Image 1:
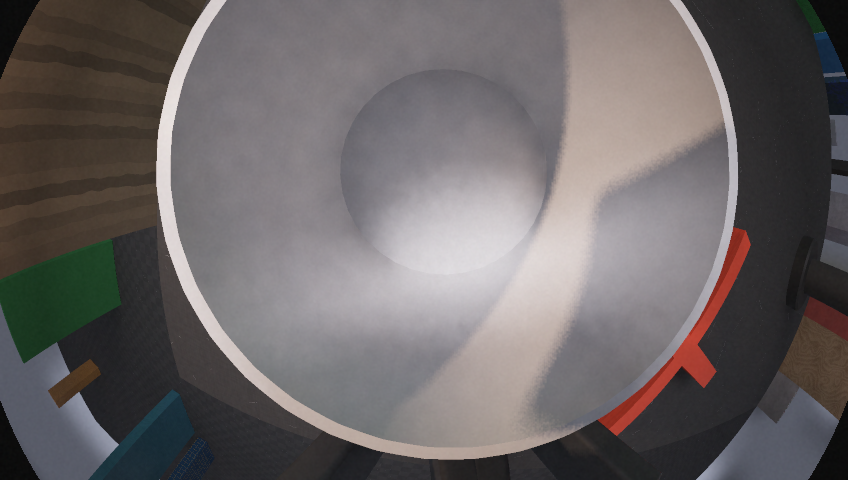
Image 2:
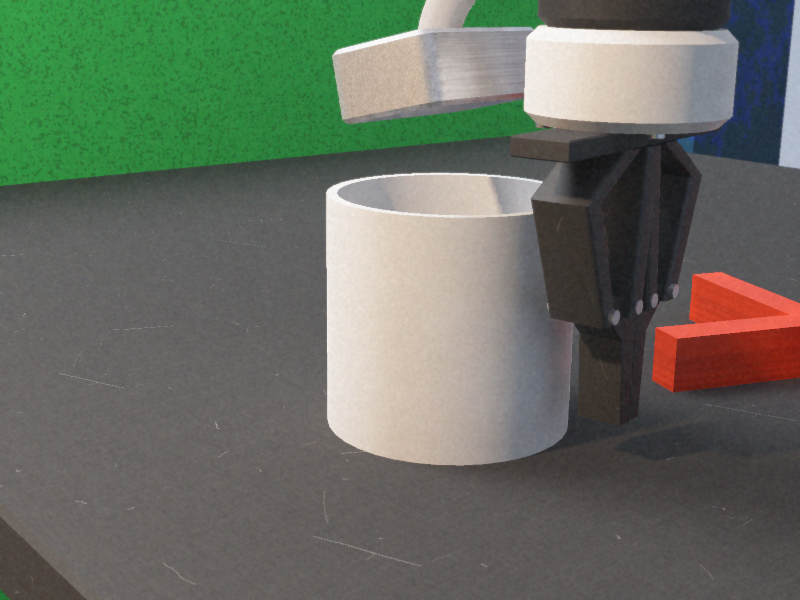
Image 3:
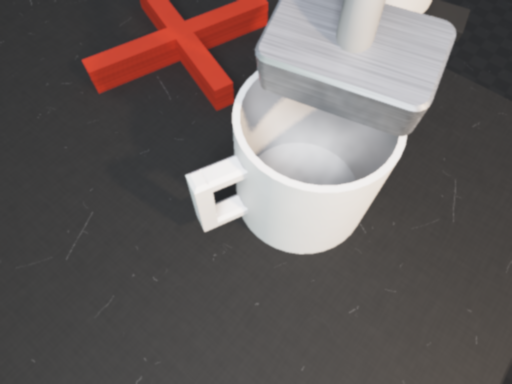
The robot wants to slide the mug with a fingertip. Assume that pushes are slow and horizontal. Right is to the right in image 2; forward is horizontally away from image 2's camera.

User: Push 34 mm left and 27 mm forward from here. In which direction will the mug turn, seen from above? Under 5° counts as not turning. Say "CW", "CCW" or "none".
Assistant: none
